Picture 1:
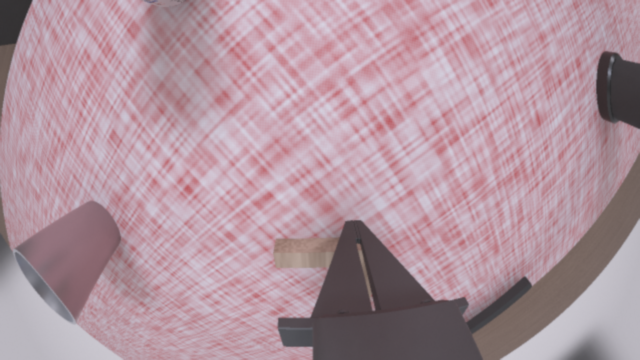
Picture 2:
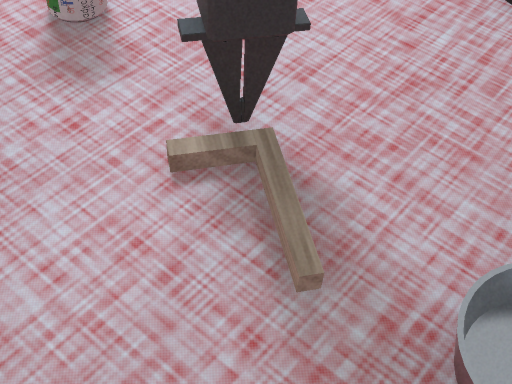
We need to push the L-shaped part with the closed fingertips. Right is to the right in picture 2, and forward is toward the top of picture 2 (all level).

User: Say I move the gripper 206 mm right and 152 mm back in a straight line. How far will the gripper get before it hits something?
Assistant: About 22 mm
